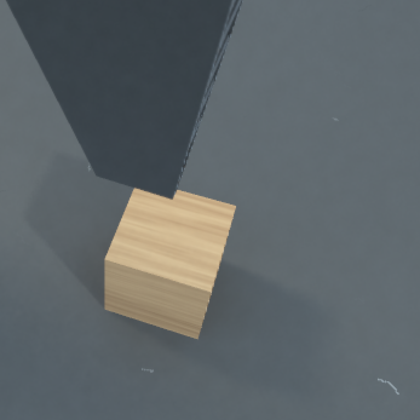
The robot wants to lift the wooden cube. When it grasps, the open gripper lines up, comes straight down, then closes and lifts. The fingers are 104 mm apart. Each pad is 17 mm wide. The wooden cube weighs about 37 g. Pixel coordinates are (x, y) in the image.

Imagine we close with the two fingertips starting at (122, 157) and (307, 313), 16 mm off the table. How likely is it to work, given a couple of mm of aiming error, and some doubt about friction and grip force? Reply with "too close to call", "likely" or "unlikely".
unlikely
